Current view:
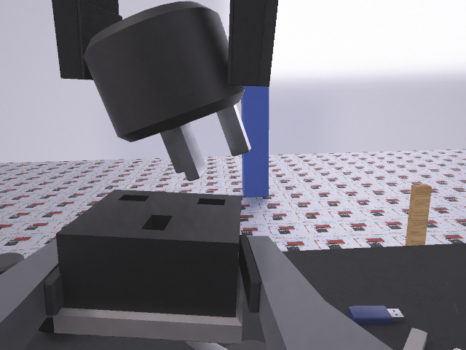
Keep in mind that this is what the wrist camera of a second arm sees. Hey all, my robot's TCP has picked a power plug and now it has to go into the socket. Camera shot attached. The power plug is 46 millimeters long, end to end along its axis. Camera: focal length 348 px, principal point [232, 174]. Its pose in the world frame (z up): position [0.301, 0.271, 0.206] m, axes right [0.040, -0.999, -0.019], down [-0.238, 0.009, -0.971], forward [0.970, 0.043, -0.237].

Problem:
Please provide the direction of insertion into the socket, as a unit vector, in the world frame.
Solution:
[0.00, 0.06, -1.00]
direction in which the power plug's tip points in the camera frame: [0.33, 0.92, 0.21]
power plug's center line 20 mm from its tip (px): [183, 111]
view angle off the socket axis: 70.1°
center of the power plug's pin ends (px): [205, 169]
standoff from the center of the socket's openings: 4.9 mm
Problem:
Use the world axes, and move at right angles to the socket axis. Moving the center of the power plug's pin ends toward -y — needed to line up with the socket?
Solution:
no
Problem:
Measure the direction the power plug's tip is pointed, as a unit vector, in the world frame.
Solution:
[0.00, -0.32, -0.95]
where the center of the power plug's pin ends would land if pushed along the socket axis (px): [205, 184]
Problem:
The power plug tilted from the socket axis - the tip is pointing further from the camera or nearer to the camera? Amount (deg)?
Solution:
nearer, 3.6°
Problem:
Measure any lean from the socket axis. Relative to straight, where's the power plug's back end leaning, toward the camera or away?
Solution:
It's leaning away from the camera.
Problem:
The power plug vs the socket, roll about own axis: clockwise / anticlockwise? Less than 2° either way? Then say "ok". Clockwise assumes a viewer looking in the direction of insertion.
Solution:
clockwise
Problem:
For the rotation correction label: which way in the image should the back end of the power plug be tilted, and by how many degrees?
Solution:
Right, 21.3°
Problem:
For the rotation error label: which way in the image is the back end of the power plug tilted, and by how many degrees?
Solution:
Left, 21.3°
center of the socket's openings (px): [165, 211]
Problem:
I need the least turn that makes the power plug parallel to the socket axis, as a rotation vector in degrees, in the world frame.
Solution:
[22, 0, 0]
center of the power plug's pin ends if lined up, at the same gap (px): [164, 192]
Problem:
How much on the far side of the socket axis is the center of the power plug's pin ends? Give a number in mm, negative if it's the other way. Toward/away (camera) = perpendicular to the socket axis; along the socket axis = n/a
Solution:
+25.9
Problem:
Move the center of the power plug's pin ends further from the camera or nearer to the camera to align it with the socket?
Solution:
nearer
